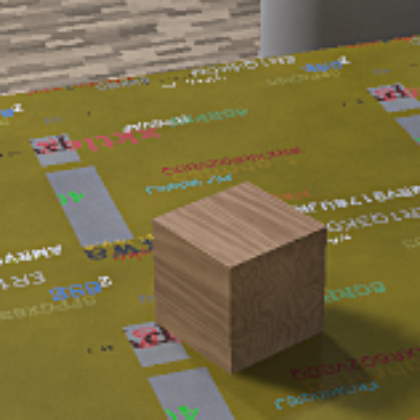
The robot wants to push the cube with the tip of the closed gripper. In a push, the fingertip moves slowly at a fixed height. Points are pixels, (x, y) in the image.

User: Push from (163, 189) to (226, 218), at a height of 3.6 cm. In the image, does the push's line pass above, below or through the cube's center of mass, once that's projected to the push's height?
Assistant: Above it

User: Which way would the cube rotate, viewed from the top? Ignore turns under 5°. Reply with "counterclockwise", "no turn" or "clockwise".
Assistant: clockwise
